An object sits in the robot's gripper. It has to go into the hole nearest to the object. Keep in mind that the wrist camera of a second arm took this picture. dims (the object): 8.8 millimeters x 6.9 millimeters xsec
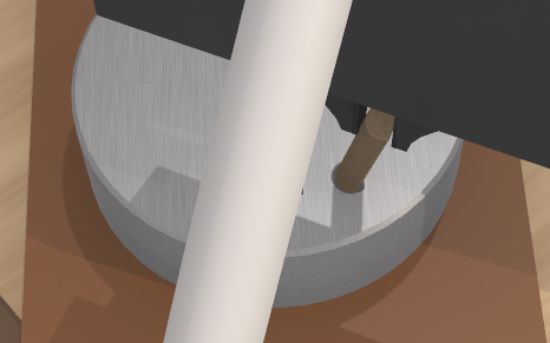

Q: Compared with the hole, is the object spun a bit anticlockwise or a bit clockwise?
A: clockwise
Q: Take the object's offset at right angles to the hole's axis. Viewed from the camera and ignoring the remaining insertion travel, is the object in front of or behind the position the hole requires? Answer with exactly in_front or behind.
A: in_front
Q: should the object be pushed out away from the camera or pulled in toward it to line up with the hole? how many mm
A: pushed out away from the camera, 2 mm
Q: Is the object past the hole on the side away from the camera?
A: No
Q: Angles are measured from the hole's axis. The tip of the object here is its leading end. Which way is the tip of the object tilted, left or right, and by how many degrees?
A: Left, 8 degrees
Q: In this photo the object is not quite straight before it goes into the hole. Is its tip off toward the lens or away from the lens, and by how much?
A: Away from the lens, 15°
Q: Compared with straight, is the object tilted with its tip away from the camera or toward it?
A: It's tilted with its tip away from the camera.
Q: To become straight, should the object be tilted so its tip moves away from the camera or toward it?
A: It should be tilted so its tip moves toward the camera.
